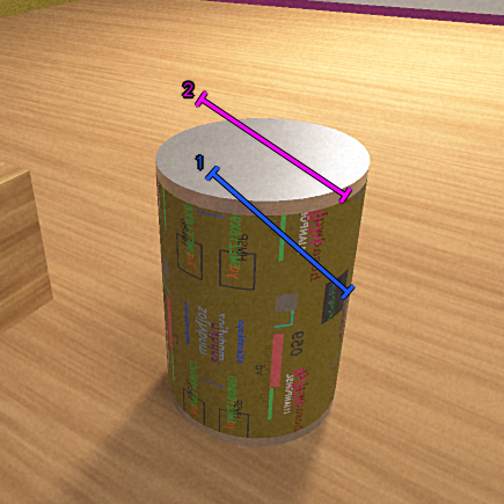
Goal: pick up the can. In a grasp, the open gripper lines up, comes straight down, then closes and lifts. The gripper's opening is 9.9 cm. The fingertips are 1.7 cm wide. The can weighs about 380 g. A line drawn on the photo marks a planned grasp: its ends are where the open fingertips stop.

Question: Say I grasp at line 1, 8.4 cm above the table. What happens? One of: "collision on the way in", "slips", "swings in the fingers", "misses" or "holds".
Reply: holds
